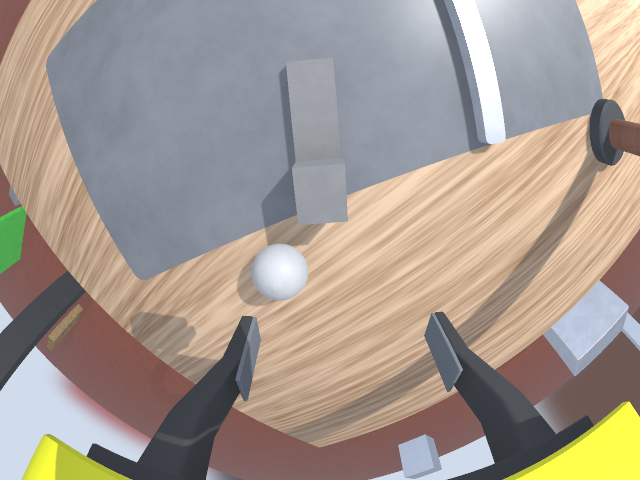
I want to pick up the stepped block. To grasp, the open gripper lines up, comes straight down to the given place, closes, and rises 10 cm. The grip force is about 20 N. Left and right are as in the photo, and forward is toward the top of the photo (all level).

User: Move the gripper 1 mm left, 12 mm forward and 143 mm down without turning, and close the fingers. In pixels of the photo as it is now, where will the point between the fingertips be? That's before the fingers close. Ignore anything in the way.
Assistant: (328, 193)

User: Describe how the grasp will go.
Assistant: It's held firmly, and lifts cleanly.

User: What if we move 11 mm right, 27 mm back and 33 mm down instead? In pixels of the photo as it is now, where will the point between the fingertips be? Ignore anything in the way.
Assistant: (358, 322)

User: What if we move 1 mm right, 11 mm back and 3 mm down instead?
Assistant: (345, 343)

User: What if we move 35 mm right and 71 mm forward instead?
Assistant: (473, 128)

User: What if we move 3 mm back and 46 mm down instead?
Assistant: (337, 271)
